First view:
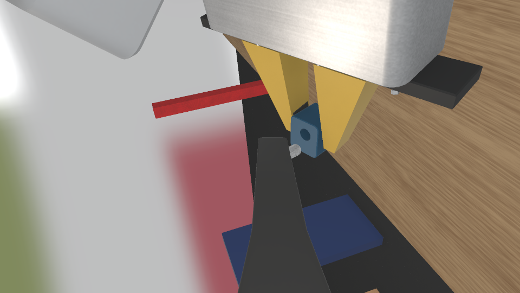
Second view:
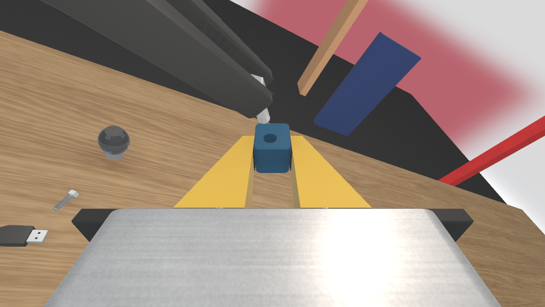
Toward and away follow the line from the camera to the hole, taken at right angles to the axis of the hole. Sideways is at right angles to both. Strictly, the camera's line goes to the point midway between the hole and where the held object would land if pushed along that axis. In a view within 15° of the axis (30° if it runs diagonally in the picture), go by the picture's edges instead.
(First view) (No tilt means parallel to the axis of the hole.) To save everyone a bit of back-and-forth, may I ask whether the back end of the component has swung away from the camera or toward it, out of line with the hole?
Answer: Toward

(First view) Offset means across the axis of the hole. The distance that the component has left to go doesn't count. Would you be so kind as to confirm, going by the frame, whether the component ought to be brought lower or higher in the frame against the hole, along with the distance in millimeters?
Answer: Higher, 4 mm

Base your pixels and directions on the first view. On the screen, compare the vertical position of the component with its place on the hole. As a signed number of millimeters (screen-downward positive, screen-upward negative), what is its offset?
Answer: +4 mm
